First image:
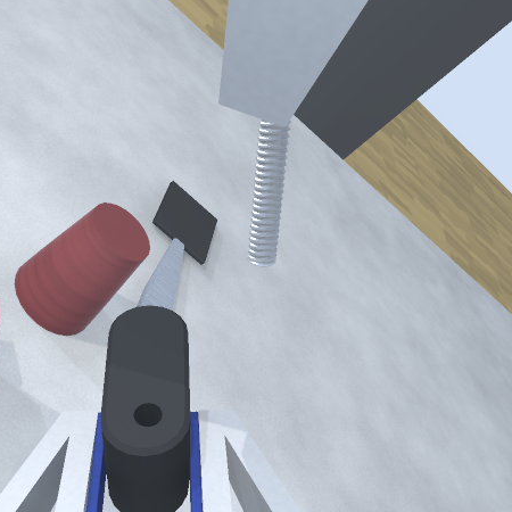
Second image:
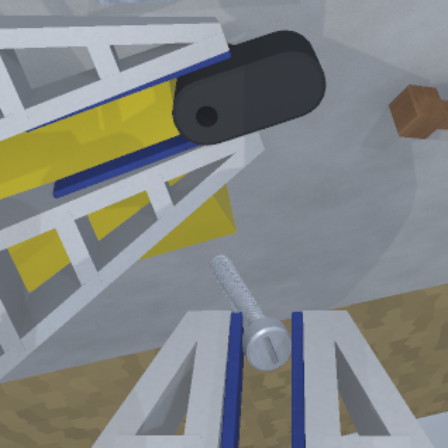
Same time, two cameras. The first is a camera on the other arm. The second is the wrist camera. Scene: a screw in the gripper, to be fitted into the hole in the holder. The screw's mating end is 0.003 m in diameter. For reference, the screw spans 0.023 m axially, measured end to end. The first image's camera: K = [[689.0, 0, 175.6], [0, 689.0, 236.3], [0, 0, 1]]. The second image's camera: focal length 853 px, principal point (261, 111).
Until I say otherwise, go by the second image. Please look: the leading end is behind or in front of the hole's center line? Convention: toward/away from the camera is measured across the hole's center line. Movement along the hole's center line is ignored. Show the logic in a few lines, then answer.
The second image: leading end at (220, 263), hole at (206, 116)
The first image: leading end at (261, 260), hole at (148, 414)
Let g be the gap along the axis, d the offset away from the second image's camera, and s the offset to the right in the second image
s ≈ 2.2 mm
In the second image it looks 20.5 mm out along the axis: 0.32 g + 0.95 d - 0.02 s = 20.5
In the first image it looks 14.4 mm out along the axis: 0.6 g - 0.32 d + 0.73 s = 14.4
Solving: g = 27.9 mm, d = 12.2 mm
Answer: Behind
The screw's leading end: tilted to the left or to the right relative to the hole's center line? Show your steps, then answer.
Leading end at (220, 263)
20 mm back along its center line: (262, 336)
If it were straight, that would be at (220, 346)
The difference has a component of 42.1 px to the right
At about 8.5 px/mm, that's 42.1 / 8.5 = 5.0 mm
Its tail end leans asin(5.0 / 20) = 14° that way, so its leading end points to the left
Answer: Left
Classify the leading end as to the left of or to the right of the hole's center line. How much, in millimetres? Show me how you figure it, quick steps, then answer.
Leading end at (220, 263), hole at (206, 116)
Gap along the axis ≈ 27.8 mm
Pushed straight in, it lands at (219, 184)
Its miss has a component of 12.9 px to the right
Scale that way ≈ 5.97 px/mm
Offset = 12.9 / 5.97 = 2.2 mm
Answer: Right, 2.2 mm
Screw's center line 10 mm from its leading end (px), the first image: (270, 166)
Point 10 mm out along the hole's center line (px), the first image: (145, 362)
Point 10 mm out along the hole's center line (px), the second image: (206, 137)
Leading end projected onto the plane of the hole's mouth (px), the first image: (244, 427)
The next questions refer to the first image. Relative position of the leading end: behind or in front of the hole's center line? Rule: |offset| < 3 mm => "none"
none
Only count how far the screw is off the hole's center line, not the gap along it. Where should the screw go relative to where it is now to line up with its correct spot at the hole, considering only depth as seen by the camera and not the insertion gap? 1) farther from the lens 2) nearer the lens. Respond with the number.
1
